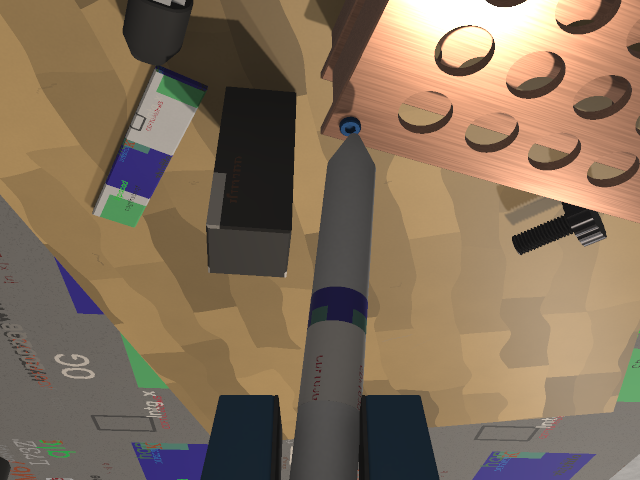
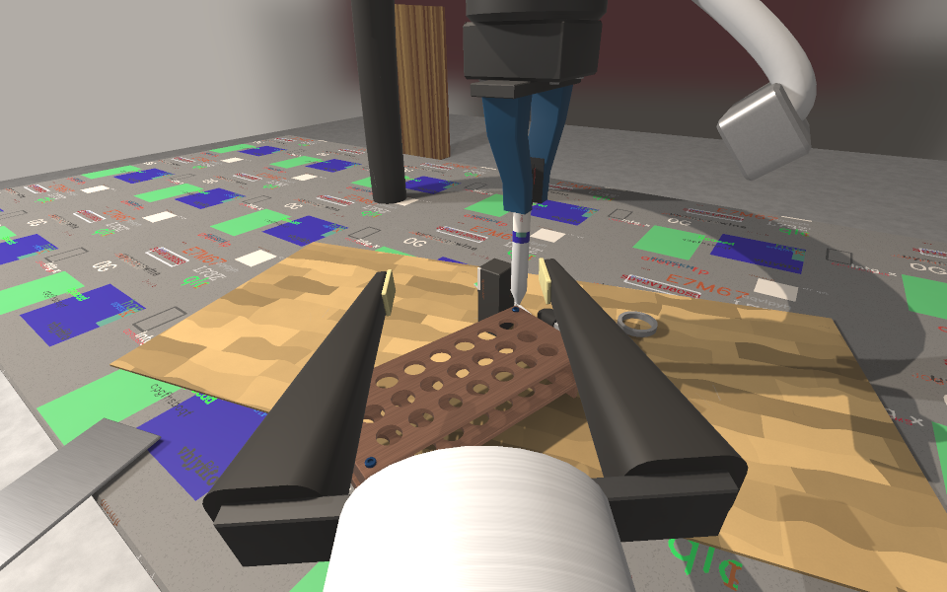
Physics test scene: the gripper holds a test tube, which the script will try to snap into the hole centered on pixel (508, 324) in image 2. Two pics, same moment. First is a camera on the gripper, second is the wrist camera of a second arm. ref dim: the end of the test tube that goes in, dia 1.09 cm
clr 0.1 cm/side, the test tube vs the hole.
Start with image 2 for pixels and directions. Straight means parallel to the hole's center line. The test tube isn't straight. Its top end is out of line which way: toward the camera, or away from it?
away
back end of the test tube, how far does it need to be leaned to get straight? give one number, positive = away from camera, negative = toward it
-6.1°
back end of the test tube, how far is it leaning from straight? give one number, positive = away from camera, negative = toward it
+6.1°
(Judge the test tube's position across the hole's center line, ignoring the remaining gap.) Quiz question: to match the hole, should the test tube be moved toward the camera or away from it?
Toward it
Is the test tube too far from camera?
Yes
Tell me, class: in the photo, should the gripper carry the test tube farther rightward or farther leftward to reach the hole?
It should carry it farther leftward.
